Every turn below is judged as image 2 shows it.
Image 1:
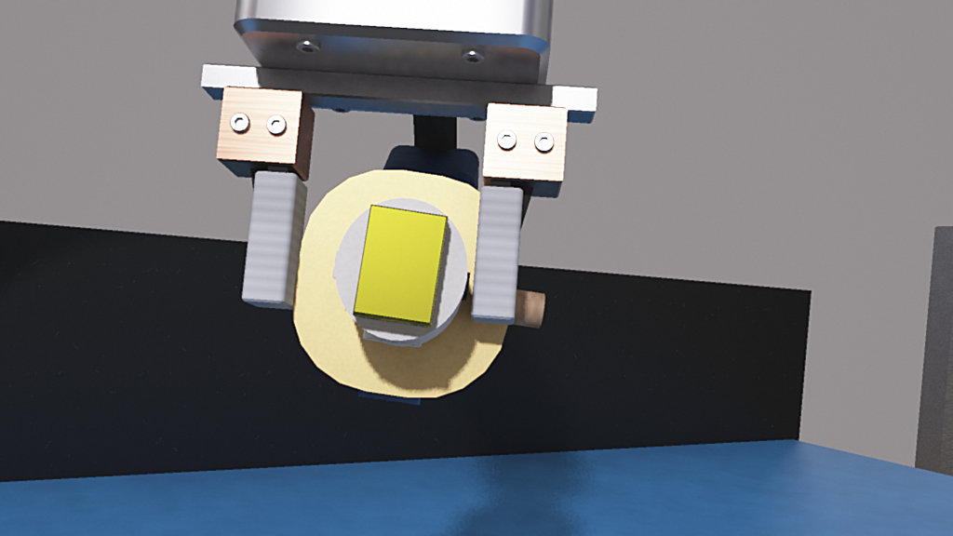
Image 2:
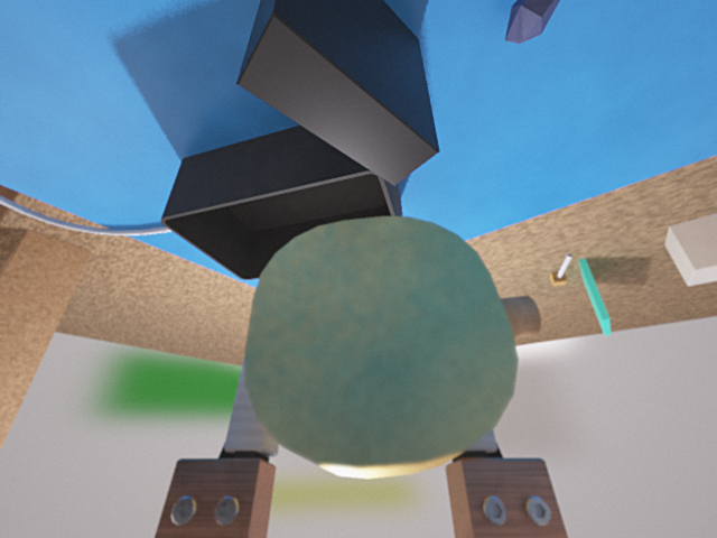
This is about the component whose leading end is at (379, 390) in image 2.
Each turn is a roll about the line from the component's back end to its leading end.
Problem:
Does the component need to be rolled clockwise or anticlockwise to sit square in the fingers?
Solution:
clockwise
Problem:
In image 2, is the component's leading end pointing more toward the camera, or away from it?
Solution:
away
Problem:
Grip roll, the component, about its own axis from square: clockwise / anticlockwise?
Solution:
anticlockwise
